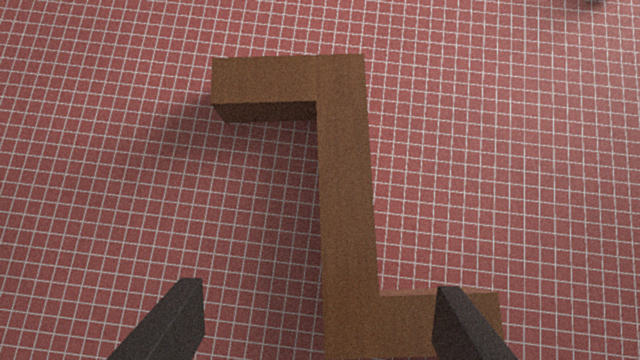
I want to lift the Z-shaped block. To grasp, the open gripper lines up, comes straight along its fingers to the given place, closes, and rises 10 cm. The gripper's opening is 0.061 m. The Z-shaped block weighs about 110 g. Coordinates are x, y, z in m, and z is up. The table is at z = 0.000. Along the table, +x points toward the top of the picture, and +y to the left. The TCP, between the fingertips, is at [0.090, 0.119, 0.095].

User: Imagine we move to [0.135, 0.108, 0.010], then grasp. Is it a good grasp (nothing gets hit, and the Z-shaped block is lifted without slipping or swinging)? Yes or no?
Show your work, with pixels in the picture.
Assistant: Open fingertips: [282, 193] and [397, 197]
Their height above the table: 0.010 m
Way in: clear.
The fingers overlap it by 0.024 m from their tips.
Width at the pads: 0.026 m
Once gripped, the pads press on it head-on.
Weight: about 110 g
Center of mass: [344, 197]
The pads can hold that.
Answer: Yes

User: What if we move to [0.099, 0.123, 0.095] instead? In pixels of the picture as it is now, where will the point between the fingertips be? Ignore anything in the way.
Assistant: [302, 277]
